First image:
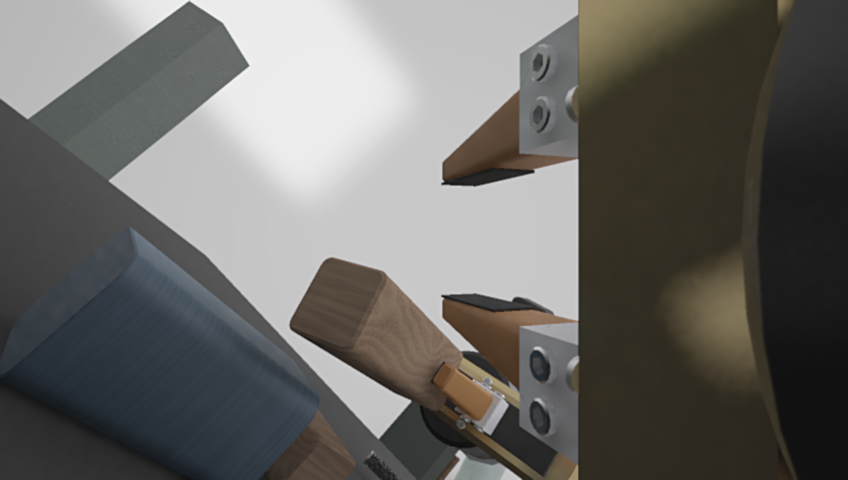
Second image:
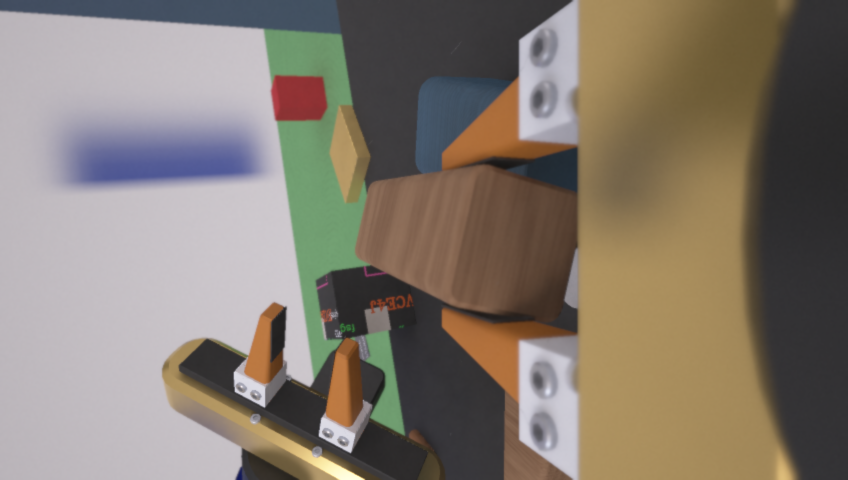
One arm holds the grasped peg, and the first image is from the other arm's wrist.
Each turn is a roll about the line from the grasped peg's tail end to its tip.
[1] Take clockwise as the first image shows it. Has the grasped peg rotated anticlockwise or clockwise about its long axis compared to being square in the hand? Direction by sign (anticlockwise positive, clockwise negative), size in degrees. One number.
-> 12
